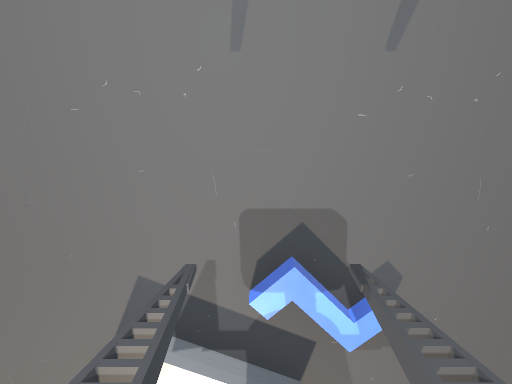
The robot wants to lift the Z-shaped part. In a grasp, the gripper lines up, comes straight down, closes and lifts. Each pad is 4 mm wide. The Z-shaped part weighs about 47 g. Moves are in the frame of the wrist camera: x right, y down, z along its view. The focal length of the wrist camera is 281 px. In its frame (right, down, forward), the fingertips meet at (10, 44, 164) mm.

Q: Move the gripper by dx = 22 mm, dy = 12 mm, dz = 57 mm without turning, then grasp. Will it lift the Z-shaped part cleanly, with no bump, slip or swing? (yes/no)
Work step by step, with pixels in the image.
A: Open fingertips: (239, 263) and (352, 263)
Their height above the table: 11 mm
Way in: clear.
The fingers overlap it by 5 mm from their tips.
They meet a corner or a slope.
That's too steep for friction to hold.
Answer: no
